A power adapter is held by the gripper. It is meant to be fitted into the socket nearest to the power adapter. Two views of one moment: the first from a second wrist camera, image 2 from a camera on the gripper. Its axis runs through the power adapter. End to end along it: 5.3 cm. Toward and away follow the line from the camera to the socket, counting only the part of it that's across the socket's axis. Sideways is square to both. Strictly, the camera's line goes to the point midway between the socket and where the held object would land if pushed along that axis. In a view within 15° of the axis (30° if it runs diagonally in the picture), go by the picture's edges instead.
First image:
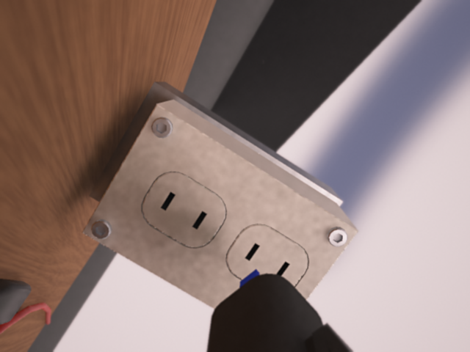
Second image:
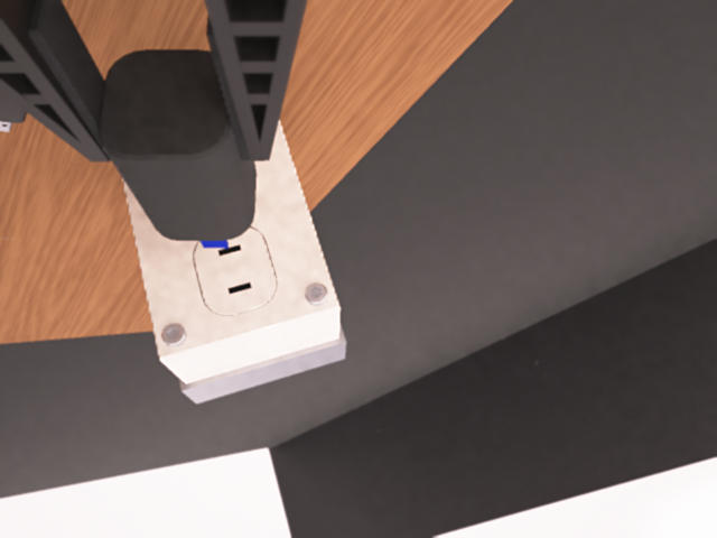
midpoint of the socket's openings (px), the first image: (267, 261)
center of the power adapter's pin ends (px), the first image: (263, 291)
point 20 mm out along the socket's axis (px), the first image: (271, 289)
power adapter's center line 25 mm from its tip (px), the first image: (268, 345)
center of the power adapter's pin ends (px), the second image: (217, 224)
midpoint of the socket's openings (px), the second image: (234, 269)
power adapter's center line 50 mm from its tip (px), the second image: (169, 109)
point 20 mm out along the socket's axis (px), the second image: (223, 241)
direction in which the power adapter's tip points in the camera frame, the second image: [-0.03, 0.37, 0.93]
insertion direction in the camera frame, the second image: [-0.04, 0.37, 0.93]
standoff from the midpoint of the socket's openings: 24 mm
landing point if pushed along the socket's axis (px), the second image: (232, 259)
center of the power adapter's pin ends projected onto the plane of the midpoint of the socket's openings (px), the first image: (259, 256)
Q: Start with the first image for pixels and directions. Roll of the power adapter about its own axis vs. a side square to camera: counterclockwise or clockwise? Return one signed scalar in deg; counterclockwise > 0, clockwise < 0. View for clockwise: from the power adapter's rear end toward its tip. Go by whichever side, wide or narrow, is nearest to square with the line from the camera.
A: 35
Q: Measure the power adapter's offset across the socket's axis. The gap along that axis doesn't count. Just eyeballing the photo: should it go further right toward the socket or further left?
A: It should go further right.
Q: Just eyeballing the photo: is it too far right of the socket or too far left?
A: It's too far left.
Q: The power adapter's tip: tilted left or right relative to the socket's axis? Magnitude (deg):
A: 0°
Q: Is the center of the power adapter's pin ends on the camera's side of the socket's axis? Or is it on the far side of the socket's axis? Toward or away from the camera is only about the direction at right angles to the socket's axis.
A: camera's side
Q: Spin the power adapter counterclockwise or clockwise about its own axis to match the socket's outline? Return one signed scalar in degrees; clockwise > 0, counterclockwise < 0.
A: -16
